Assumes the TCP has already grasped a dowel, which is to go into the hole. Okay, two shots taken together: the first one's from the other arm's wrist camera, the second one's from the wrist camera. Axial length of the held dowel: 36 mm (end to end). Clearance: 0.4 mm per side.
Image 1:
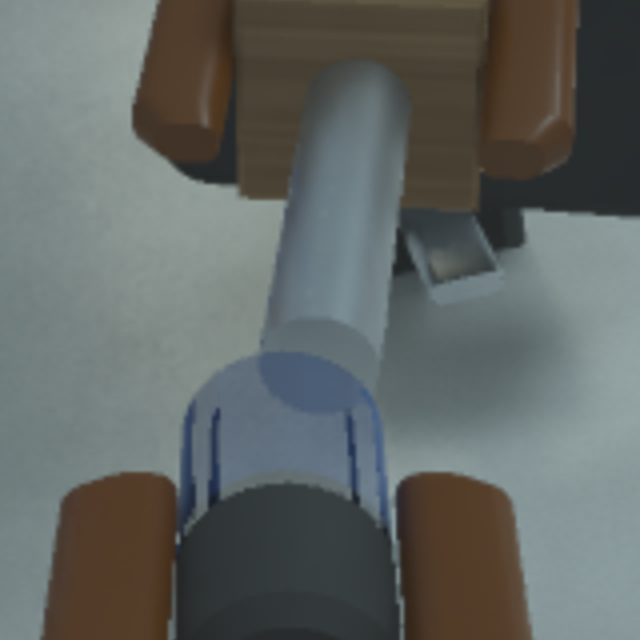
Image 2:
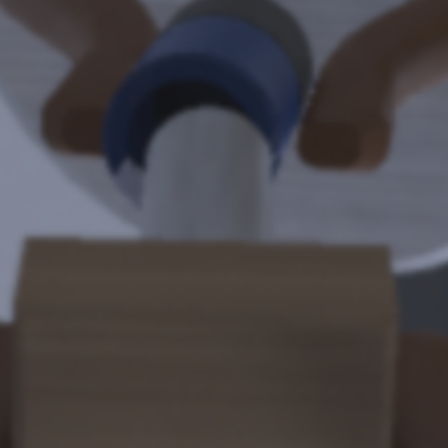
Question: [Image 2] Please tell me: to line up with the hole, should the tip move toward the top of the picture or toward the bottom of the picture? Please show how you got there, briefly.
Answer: Tip at [208, 166], hole at [190, 142]
Gap along the axis ≈ 9.1 mm
Pushed straight in, it lands at [227, 131]
Its miss has a component of 12.5 px toward the top of the picture
Scale that way ≈ 16.39 px/mm
Offset = 12.5 / 16.39 = 0.8 mm
Answer: down

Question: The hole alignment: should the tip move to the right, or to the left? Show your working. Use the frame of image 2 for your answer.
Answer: Tip at [208, 166], hole at [190, 142]
Gap along the axis ≈ 9.1 mm
Pushed straight in, it lands at [227, 131]
Its miss has a component of 36.8 px to the right
Scale that way ≈ 16.67 px/mm
Offset = 36.8 / 16.67 = 2.2 mm
Answer: left

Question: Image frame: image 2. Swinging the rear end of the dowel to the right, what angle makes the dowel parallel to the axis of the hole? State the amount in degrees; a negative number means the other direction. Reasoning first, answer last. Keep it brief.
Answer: Tip at [208, 166]
30 mm back along its center line: [202, 415]
If it were straight, that would be at [126, 321]
The difference has a component of 73.8 px to the right
At about 21.85 px/mm, that's 73.8 / 21.85 = 3.4 mm
Its rear end leans asin(3.4 / 30) = 7° that way, so its tip points to the left
Answer: -7

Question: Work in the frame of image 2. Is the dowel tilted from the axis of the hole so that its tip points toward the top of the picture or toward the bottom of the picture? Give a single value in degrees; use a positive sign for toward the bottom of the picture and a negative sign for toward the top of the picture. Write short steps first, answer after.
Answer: Tip at [208, 166]
30 mm back along its center line: [202, 415]
If it were straight, that would be at [126, 321]
The difference has a component of 95.0 px toward the bottom of the picture
At about 20.98 px/mm, that's 95.0 / 20.98 = 4.5 mm
Its rear end leans asin(4.5 / 30) = 9° that way, so its tip points toward the top of the picture
Answer: -9
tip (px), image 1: [318, 366]
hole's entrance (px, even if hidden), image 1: [282, 435]
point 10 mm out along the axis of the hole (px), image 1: [280, 346]
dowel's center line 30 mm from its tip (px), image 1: [360, 91]
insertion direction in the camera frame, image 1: [0.01, 0.50, -0.87]
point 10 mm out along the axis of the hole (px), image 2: [167, 182]
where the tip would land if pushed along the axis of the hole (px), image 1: [322, 448]

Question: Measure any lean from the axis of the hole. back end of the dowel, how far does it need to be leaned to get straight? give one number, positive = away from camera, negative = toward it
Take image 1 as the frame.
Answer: +8°

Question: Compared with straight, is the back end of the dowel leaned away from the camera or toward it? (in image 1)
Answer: Toward the camera

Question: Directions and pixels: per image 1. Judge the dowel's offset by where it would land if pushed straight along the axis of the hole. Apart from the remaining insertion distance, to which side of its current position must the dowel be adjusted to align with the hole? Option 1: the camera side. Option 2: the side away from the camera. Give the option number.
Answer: 1
